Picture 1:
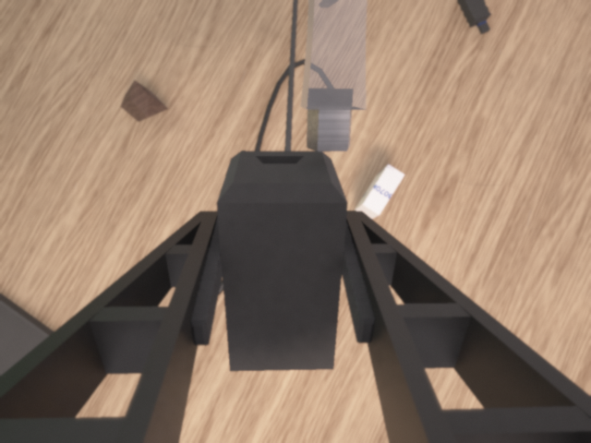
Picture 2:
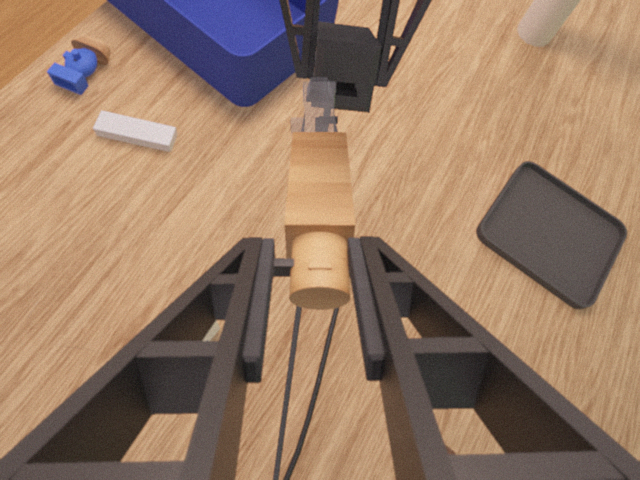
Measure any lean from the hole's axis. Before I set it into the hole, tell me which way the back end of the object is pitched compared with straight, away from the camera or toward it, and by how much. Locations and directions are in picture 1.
Away from the camera by 7.4°
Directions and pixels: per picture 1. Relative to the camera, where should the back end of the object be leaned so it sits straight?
Toward the camera
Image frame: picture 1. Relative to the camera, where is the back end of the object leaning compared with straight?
Away from the camera
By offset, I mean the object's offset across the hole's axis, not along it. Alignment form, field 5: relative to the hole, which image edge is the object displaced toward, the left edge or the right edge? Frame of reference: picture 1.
Right edge
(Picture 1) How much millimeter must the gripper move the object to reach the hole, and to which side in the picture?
8.7 mm to the left
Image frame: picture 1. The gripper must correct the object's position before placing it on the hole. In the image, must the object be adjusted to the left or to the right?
To the left
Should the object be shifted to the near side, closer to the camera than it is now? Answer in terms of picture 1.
No
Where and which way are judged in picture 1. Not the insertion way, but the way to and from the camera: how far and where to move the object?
1.2 mm farther from the camera
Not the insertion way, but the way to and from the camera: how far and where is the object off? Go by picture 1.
1.2 mm too close to the camera
